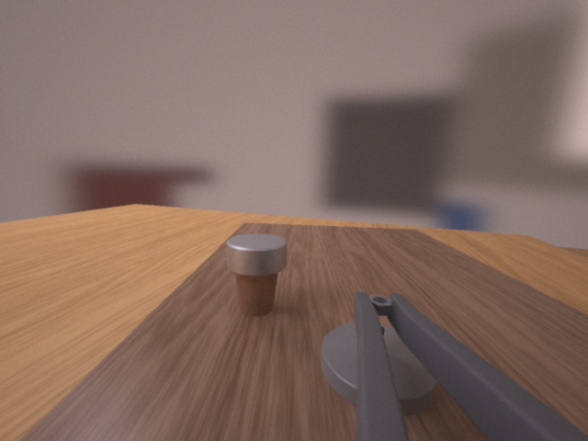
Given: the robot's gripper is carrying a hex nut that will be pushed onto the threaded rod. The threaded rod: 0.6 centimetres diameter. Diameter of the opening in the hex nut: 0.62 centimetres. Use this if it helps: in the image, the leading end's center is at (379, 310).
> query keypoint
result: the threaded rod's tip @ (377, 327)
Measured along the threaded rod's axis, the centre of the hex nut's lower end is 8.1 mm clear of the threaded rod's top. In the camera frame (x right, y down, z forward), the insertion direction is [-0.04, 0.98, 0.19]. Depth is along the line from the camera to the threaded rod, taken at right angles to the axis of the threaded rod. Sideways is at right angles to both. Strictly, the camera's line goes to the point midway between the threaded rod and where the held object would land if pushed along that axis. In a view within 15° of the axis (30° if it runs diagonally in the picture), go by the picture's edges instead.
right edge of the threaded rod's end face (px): (384, 329)
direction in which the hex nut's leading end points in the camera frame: [-0.03, 0.98, 0.19]
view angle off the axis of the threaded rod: 59.4 degrees
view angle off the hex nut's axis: 62.4 degrees
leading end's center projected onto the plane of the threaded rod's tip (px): (377, 326)
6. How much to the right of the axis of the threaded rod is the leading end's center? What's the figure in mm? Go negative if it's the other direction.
0
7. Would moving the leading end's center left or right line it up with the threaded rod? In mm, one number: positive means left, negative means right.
0
